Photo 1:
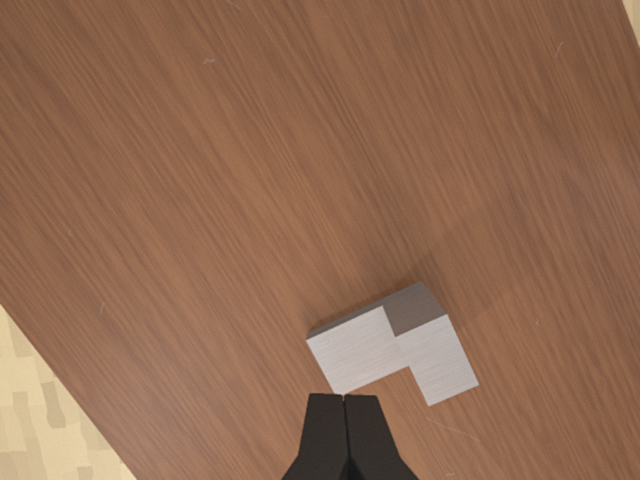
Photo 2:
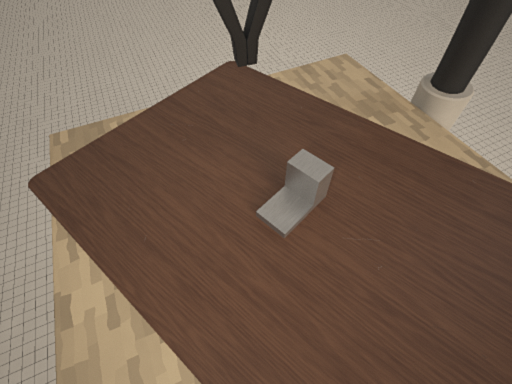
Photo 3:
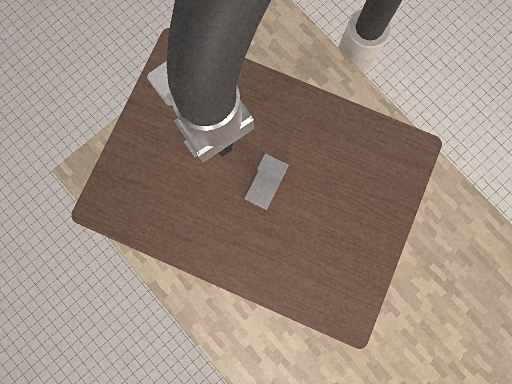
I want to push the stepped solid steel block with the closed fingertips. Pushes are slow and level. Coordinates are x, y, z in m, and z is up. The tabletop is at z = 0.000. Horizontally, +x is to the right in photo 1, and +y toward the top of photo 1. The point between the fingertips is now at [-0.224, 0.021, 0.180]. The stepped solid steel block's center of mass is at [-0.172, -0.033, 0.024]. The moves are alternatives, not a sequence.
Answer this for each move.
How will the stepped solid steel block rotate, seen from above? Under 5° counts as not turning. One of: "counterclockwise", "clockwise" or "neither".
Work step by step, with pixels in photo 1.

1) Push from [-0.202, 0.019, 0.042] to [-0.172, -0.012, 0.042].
Center of mass: [406, 341]
Path: [365, 273] to [413, 323]
Looking along the push, its line passes 0.014 m left of the center of mass.
Pushing on the left turns it clockwise.
Answer: clockwise

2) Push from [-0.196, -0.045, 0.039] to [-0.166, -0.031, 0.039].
Center of mass: [406, 341]
Path: [372, 370] to [421, 349]
Looking along the push, its line passes 0.001 m right of the center of mass.
That leaves almost no lever to turn it.
Answer: neither
